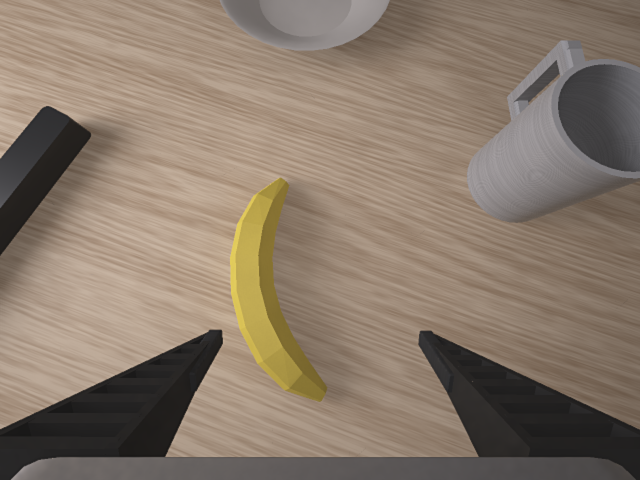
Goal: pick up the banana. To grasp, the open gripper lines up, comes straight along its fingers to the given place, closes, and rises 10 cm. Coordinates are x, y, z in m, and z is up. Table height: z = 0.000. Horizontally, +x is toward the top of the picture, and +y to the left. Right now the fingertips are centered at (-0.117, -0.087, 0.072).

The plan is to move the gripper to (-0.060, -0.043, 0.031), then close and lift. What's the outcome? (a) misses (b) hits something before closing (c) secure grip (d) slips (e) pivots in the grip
a

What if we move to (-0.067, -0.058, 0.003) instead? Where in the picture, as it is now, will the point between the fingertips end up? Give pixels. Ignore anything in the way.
(280, 253)

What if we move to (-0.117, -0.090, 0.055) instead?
(326, 332)

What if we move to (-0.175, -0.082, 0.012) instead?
(310, 418)

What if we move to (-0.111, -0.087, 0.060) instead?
(320, 321)
